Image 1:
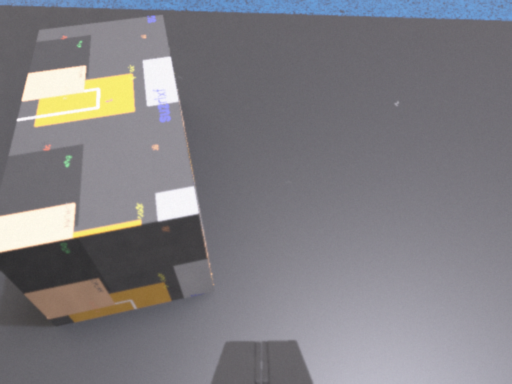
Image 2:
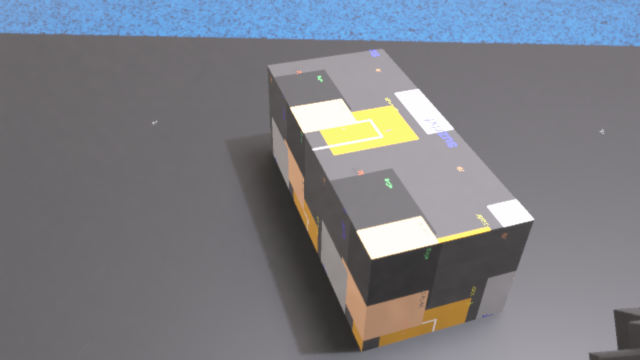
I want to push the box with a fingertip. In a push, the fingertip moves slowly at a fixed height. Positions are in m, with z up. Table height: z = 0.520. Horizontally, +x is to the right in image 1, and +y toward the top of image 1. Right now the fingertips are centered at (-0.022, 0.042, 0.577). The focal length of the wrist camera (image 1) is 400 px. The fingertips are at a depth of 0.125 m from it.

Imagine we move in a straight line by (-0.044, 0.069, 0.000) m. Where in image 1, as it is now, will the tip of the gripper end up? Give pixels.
(157, 204)

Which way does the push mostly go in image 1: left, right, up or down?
up

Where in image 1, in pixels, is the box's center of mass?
(117, 146)

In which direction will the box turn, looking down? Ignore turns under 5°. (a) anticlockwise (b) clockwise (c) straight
c

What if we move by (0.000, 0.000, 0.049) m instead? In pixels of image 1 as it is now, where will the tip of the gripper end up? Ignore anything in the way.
(260, 304)
